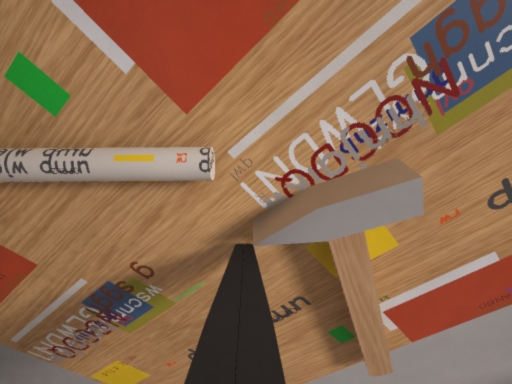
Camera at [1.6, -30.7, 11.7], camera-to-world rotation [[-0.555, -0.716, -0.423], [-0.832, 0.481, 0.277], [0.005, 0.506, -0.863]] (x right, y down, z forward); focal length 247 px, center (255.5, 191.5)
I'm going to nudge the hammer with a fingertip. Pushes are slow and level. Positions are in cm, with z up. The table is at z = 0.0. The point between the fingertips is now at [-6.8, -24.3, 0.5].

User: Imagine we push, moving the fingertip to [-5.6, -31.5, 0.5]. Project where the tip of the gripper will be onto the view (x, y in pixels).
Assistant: [345, 175]

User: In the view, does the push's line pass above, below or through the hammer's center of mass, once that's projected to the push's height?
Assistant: Above it

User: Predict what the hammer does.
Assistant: It slides, and turns clockwise by about 45° (seen from above).
